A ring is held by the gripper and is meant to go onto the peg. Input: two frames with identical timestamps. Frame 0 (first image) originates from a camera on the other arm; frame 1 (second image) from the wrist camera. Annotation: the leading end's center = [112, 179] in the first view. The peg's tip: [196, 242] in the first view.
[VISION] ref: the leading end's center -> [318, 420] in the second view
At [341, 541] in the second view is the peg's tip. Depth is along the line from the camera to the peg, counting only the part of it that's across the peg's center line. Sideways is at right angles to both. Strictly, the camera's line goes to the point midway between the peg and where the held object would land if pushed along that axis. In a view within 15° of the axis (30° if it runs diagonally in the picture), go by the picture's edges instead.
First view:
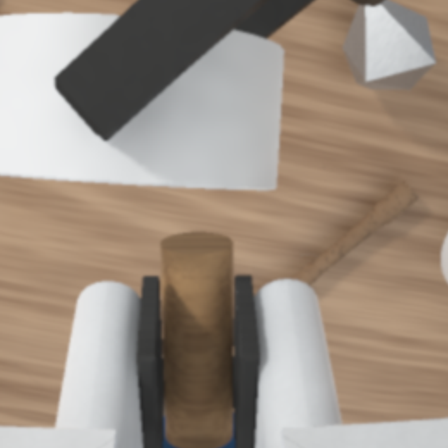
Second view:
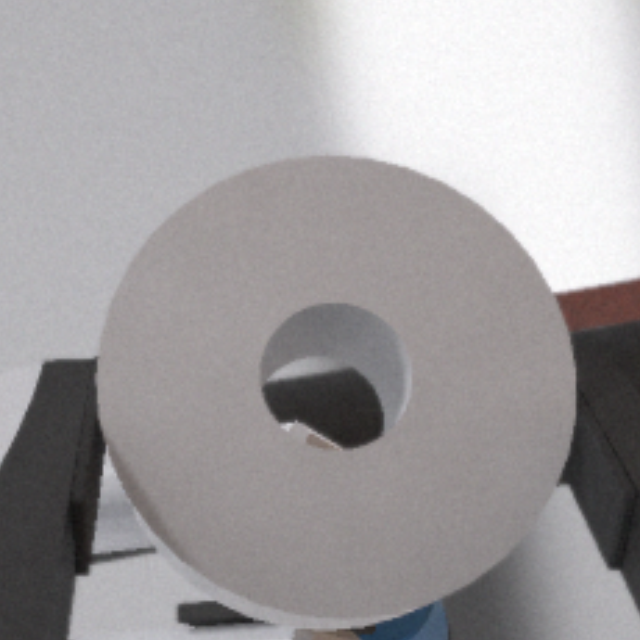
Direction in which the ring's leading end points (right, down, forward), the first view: [-0.06, 1.00, -0.01]
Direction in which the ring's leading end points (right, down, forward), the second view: [0.00, 0.25, 0.97]
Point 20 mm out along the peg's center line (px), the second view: [316, 500]

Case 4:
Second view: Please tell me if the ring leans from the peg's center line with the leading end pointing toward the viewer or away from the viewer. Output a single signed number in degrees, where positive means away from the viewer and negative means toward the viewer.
9

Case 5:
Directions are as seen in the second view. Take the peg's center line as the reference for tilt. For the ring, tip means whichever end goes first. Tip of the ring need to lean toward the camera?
Yes

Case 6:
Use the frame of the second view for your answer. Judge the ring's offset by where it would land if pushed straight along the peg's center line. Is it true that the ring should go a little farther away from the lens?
No

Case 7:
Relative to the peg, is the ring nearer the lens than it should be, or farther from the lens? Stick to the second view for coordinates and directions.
Farther

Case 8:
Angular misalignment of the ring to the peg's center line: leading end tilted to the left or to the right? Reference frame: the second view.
Left

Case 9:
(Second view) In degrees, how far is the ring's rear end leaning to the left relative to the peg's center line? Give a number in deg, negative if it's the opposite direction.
-10
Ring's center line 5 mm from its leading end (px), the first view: [114, 142]
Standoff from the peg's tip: 9.5 mm
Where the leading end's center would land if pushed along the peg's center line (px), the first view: [114, 245]
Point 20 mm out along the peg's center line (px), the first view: [194, 99]
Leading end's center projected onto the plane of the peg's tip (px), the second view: [329, 444]
